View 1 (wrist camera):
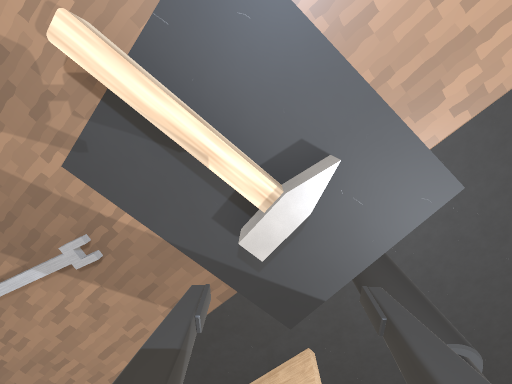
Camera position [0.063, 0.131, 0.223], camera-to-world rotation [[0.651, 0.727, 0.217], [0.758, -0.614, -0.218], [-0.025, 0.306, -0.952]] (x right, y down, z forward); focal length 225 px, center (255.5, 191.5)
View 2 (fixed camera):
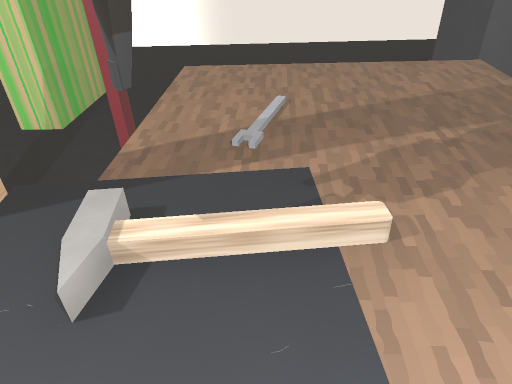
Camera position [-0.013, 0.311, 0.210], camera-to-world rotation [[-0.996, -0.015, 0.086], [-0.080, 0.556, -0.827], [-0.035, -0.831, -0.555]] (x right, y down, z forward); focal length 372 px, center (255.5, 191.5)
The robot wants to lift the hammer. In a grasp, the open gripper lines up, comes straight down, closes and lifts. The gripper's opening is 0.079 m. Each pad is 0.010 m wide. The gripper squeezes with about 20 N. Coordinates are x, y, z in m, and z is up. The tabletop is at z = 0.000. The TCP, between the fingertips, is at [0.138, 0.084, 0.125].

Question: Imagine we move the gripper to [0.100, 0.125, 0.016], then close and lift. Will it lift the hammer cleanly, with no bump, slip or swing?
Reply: No.
